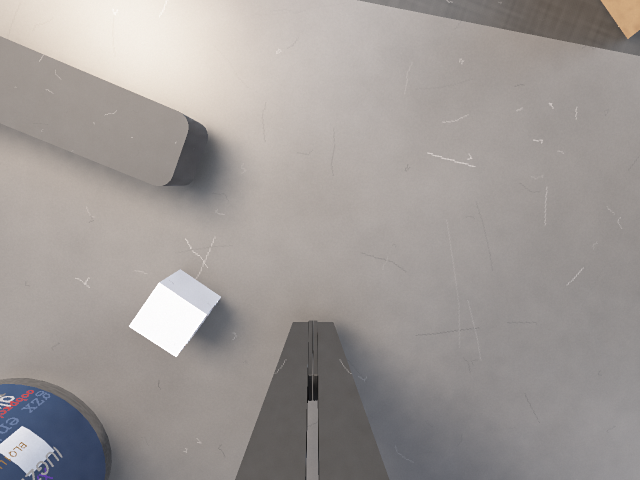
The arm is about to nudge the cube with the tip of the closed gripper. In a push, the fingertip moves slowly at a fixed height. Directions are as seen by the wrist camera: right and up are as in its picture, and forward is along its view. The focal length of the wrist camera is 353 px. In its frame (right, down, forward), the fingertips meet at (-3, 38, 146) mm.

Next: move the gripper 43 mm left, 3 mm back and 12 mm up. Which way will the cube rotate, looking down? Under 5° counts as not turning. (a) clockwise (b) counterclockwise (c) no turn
b
